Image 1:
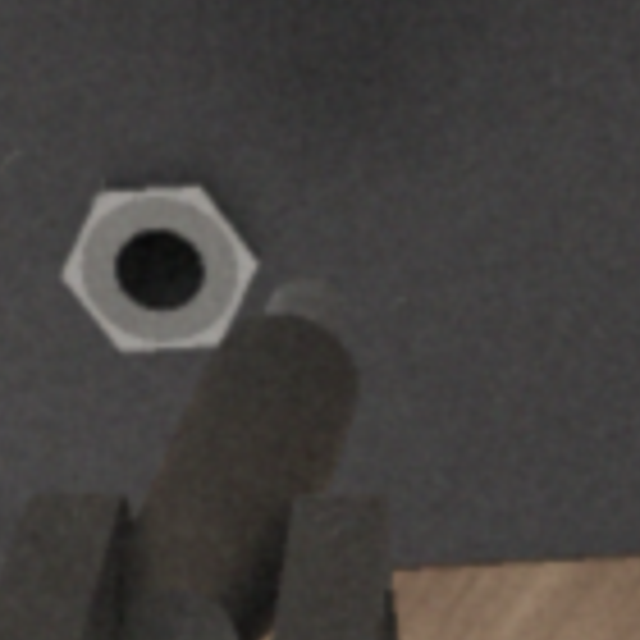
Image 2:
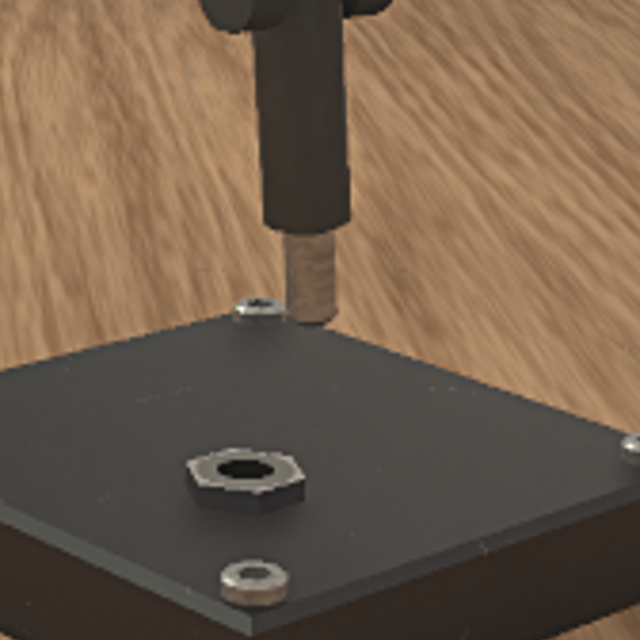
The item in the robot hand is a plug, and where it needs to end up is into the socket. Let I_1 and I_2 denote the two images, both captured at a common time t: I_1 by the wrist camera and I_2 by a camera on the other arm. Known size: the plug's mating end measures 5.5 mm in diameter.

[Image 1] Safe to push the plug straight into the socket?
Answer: Not yet. Tilt the plug's back end 5° right, pivoting on its tip. Move the plug 10 mm left and 5 mm away from the camera. Then slide it straight in.
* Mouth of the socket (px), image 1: [159, 270]
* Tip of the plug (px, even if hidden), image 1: [311, 313]
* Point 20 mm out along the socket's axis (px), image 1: [125, 397]
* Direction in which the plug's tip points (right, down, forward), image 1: [0.09, -0.42, 0.90]
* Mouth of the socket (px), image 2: [245, 470]
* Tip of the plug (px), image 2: [312, 320]
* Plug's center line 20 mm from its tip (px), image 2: [302, 134]
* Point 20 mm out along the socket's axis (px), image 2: [249, 284]
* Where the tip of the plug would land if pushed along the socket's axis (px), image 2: [309, 441]
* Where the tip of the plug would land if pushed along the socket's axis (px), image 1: [324, 231]
